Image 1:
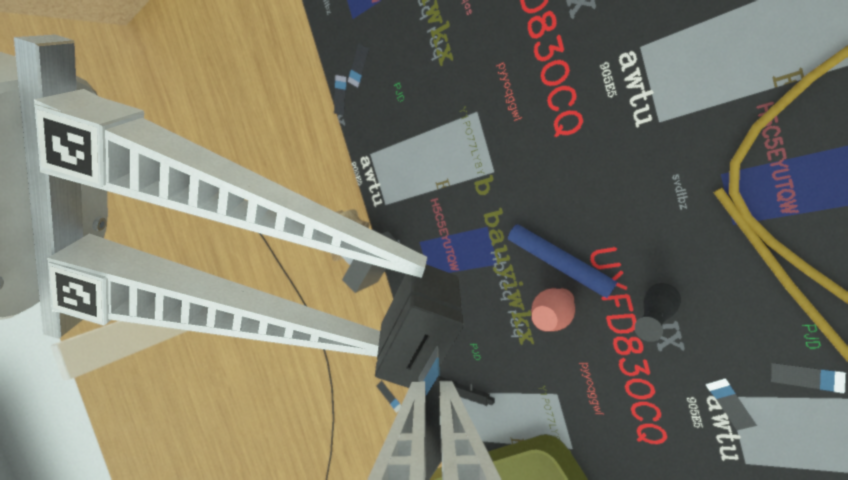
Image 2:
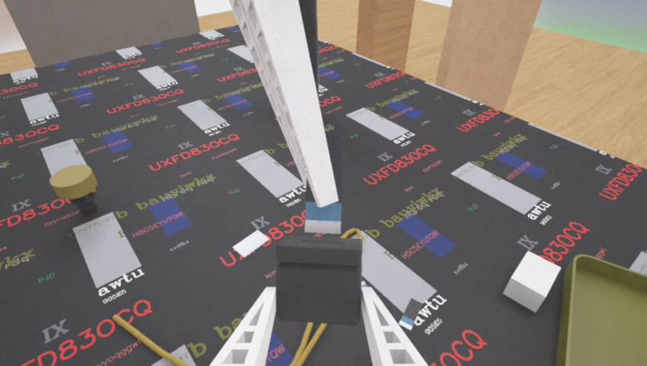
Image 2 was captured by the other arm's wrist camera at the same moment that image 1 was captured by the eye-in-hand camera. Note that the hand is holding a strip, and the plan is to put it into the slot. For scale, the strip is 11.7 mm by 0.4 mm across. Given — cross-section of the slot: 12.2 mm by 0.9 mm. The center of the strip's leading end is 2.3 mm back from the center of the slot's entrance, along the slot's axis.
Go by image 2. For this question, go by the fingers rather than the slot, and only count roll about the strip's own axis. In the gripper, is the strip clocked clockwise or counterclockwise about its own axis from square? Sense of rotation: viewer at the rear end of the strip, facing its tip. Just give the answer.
Clockwise
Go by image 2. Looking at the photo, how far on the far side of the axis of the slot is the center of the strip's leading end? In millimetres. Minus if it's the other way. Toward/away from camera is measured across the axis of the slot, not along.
3
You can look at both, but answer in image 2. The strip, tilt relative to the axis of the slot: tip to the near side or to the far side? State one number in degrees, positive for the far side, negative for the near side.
-1
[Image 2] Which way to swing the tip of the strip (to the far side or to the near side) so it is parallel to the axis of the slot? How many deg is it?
Far side, 1°
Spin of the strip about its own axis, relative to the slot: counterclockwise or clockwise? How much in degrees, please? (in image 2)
0°
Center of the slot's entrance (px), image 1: (417, 352)
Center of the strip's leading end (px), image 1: (428, 362)
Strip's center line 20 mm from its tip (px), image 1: (429, 427)
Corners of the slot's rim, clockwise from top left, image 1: (425, 334), (429, 336), (410, 369), (407, 368)
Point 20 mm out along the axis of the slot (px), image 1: (416, 413)
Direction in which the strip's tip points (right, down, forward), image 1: [0.00, -0.49, 0.87]
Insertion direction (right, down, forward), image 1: [0.01, -0.47, 0.88]
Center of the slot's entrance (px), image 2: (321, 241)
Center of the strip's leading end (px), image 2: (322, 232)
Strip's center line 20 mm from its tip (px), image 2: (324, 171)
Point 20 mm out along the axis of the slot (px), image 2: (322, 179)
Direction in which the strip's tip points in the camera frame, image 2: [-0.03, 1.00, 0.04]
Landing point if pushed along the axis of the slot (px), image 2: (322, 239)
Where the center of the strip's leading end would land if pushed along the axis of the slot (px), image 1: (428, 356)
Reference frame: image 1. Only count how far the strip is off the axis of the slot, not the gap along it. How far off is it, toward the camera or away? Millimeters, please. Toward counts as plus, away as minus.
-1 mm
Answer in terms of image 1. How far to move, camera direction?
1 mm toward the camera.
